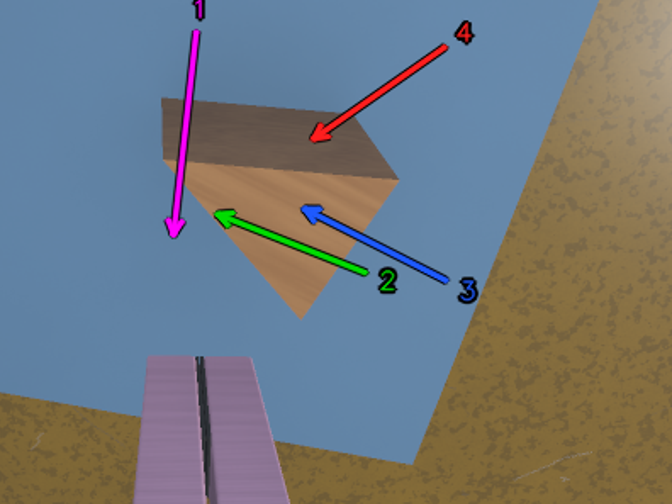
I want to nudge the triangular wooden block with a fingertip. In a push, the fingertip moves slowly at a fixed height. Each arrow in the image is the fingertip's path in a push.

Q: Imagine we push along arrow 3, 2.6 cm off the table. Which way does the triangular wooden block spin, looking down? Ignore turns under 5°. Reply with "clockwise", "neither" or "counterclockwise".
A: neither
